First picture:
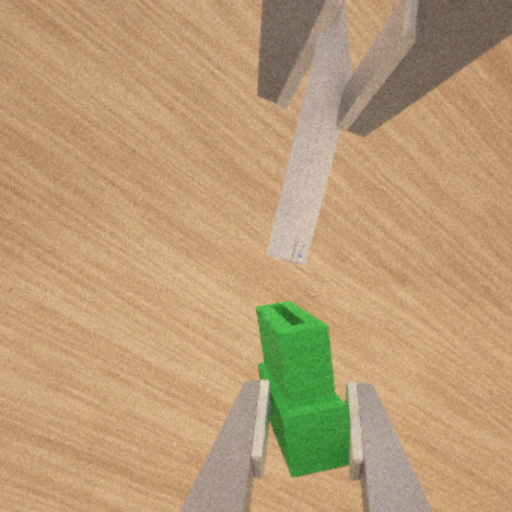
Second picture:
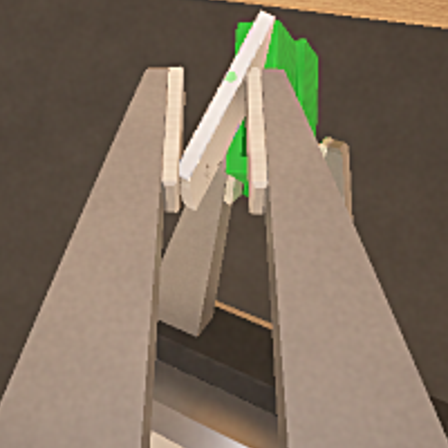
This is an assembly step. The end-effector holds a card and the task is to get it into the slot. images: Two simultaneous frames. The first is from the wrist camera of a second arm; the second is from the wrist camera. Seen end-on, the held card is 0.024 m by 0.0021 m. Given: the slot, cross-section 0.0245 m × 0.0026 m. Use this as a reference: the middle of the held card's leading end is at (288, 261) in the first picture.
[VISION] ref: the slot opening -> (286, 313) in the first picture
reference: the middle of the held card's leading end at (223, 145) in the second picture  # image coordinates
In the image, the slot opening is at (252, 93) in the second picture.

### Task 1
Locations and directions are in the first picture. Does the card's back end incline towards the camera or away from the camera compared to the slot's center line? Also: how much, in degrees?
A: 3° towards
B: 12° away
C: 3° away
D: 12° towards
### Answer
C
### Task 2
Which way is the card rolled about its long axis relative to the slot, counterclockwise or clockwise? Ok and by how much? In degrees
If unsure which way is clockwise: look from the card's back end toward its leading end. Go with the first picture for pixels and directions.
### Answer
Clockwise, 22°
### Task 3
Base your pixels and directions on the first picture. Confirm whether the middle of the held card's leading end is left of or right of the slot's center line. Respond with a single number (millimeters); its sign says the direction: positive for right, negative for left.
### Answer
+2
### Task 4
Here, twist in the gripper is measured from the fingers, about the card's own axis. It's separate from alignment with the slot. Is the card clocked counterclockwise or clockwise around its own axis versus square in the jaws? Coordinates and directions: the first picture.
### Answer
Clockwise
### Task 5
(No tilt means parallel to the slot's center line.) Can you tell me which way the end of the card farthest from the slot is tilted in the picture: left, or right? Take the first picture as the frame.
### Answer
Right
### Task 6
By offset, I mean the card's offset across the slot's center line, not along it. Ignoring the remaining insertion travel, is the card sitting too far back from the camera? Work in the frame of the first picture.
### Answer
No.
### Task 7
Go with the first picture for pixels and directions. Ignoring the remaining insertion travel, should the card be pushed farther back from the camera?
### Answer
Yes.
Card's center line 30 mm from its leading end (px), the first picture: (339, 61)
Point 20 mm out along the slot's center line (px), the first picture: (272, 208)
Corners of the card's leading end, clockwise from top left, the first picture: (266, 255), (294, 262), (305, 265), (280, 259)
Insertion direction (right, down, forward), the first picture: [0.13, 0.95, 0.29]
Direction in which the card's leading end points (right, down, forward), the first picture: [-0.25, 0.94, 0.22]
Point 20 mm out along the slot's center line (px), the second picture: (212, 56)
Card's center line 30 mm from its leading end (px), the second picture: (225, 96)
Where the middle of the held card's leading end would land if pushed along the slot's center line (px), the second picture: (244, 159)
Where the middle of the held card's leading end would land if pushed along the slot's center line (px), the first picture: (296, 325)
